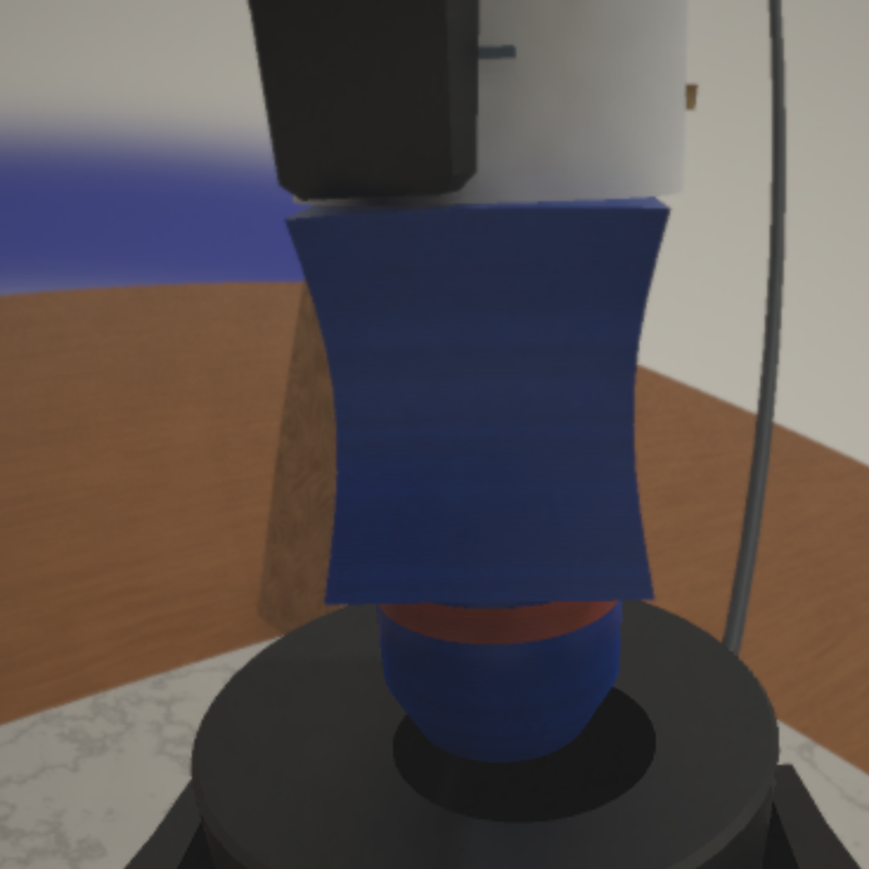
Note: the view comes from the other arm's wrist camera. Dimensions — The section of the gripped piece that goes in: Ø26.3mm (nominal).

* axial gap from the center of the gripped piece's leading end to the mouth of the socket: 0.0018 m
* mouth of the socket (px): (524, 737)
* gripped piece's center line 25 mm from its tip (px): (496, 508)
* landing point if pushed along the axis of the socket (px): (503, 723)
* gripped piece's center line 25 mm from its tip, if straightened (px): (493, 507)
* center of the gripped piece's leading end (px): (502, 710)
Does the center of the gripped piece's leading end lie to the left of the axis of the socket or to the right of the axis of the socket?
left
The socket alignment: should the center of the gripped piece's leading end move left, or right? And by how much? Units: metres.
0.0023 m right
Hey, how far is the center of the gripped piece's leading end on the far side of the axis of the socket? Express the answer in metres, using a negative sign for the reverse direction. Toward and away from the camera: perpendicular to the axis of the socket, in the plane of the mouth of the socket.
0.0030
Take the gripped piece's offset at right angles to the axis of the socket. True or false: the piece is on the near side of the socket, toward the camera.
False
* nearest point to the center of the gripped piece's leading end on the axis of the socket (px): (523, 724)
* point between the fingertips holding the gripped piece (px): (482, 176)
